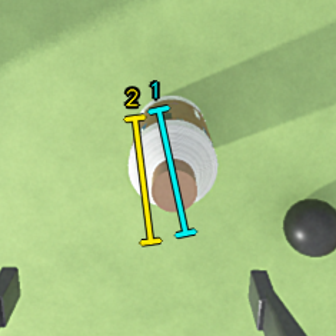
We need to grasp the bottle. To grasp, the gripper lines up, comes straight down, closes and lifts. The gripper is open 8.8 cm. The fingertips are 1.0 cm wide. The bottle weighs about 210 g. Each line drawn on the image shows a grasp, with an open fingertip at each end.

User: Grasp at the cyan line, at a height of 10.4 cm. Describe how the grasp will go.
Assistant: It's held firmly, and lifts cleanly.
